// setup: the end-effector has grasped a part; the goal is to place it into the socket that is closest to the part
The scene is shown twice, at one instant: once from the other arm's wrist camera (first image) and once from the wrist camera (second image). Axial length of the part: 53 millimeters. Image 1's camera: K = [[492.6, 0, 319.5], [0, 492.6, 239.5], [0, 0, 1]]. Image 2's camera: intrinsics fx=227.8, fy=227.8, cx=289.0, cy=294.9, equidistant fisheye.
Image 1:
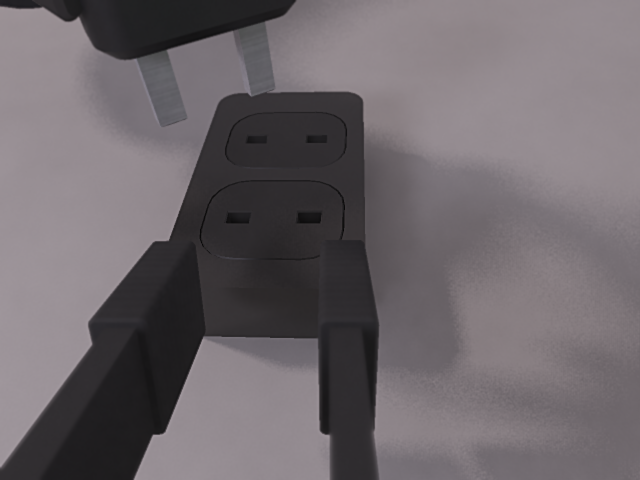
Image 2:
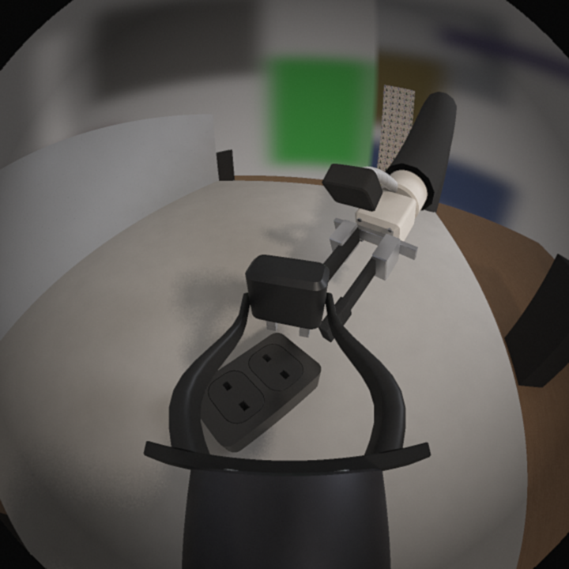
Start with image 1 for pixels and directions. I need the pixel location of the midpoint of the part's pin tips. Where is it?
x=217, y=105

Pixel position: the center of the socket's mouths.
x=273, y=216

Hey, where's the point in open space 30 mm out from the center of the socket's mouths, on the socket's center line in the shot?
x=260, y=134

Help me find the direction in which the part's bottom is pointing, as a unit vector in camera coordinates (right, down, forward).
[0.08, 0.71, 0.70]

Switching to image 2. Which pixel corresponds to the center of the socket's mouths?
x=275, y=365

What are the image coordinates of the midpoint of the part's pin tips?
x=288, y=331

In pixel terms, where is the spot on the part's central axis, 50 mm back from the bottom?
x=287, y=272

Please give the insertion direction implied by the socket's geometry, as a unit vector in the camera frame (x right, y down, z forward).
[0.00, 0.76, 0.65]

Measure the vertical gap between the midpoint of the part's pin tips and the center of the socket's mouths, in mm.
43.7 mm

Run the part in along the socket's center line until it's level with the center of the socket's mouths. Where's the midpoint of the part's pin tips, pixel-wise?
x=288, y=365

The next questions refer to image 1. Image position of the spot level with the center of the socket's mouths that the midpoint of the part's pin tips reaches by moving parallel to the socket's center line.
x=246, y=235

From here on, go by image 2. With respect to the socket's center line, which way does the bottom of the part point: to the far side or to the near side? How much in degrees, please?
Far side, 3 deg

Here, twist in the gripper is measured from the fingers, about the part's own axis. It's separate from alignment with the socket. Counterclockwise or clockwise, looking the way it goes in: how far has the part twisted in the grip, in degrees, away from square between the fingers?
clockwise, 14 degrees

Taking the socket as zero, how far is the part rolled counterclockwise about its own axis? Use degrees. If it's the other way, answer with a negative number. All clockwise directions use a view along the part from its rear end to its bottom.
+32

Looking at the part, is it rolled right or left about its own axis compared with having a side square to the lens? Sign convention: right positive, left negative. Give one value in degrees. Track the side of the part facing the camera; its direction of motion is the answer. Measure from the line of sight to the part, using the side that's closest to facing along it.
-15

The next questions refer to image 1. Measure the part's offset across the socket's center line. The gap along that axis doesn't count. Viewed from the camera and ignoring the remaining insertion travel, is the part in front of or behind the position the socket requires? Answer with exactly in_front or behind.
in_front

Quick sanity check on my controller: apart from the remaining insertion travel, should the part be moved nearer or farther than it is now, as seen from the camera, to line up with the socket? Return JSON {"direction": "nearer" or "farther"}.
{"direction": "farther"}

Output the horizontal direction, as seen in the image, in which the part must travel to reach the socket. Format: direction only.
right

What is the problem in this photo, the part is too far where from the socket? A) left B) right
A
